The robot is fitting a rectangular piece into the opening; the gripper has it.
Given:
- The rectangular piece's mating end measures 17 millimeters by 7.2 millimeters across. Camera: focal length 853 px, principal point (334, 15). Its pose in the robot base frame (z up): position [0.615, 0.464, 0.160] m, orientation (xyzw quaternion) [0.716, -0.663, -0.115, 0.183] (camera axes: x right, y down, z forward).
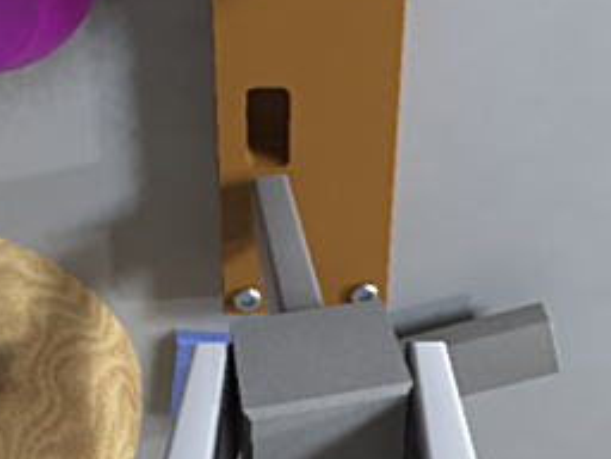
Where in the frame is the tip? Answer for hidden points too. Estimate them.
(270, 209)
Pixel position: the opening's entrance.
(268, 128)
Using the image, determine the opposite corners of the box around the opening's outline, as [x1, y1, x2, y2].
[244, 87, 290, 168]
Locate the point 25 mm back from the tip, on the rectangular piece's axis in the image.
(290, 293)
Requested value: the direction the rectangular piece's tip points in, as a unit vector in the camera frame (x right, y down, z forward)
[-0.21, -0.40, 0.89]
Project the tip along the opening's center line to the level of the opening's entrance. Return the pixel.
(269, 197)
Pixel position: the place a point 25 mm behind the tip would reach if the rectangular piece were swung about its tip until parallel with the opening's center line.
(271, 296)
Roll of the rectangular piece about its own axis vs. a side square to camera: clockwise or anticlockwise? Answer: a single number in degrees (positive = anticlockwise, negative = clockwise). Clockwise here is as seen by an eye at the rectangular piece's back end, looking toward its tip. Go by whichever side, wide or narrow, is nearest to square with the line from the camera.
-9.5
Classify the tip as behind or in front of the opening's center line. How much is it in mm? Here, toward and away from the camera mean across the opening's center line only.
behind, 16.9 mm
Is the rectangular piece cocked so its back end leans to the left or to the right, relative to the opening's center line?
right
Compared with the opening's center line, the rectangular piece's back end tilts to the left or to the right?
right
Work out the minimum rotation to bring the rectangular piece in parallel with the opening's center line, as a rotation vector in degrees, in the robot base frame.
[-8, -1, 0]
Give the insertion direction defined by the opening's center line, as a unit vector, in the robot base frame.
[0.00, 0.00, -1.00]
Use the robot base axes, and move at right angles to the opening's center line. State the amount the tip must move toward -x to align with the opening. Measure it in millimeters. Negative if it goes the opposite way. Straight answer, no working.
-16.8
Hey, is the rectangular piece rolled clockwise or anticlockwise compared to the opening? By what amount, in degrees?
anticlockwise, 0.9°
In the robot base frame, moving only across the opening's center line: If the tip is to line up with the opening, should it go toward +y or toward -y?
+y
